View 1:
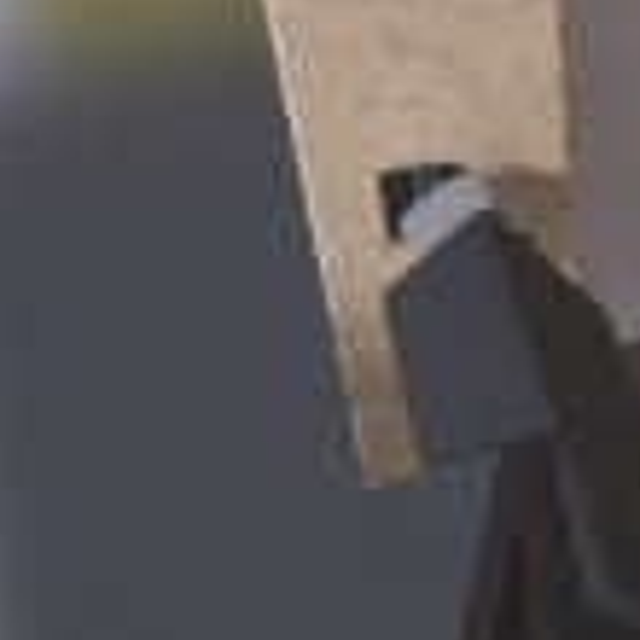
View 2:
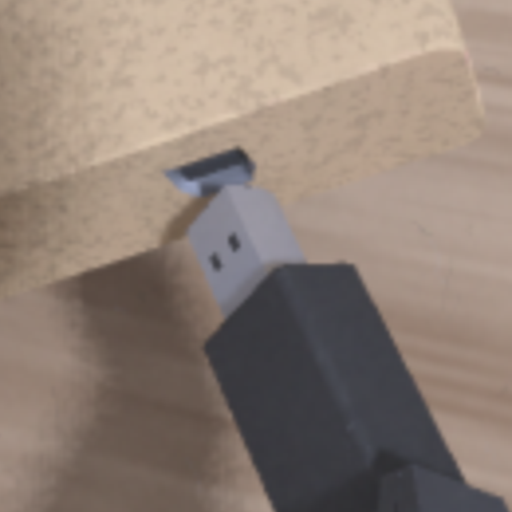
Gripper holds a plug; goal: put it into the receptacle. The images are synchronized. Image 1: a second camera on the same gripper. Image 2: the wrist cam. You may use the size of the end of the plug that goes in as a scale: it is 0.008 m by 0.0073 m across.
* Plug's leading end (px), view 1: (466, 216)
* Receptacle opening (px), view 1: (429, 201)
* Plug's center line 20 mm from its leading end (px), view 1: (517, 367)
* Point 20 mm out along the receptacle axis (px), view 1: (475, 386)
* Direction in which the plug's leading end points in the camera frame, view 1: [-0.27, -0.47, 0.84]
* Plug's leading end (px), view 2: (232, 207)
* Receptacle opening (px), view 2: (214, 174)
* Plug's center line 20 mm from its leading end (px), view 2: (309, 371)
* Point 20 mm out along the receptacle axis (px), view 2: (253, 353)
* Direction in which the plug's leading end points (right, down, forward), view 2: [-0.45, -0.81, 0.38]
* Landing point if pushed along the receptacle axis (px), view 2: (227, 183)
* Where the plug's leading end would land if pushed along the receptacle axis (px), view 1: (459, 191)
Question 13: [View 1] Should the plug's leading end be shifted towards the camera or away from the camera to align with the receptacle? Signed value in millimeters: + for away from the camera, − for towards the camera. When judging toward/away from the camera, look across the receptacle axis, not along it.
0.1
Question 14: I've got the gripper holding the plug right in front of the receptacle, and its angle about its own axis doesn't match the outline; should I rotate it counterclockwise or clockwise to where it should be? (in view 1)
Rotate it 35° clockwise.
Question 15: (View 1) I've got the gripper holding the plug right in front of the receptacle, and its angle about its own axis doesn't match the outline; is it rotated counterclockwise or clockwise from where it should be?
It's rotated 35° counterclockwise from where it should be.
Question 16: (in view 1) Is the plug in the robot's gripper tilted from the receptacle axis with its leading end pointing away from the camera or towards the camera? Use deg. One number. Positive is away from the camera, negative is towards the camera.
11
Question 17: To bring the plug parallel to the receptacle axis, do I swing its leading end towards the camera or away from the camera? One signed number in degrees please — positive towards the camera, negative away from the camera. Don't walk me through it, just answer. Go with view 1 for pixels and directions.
11
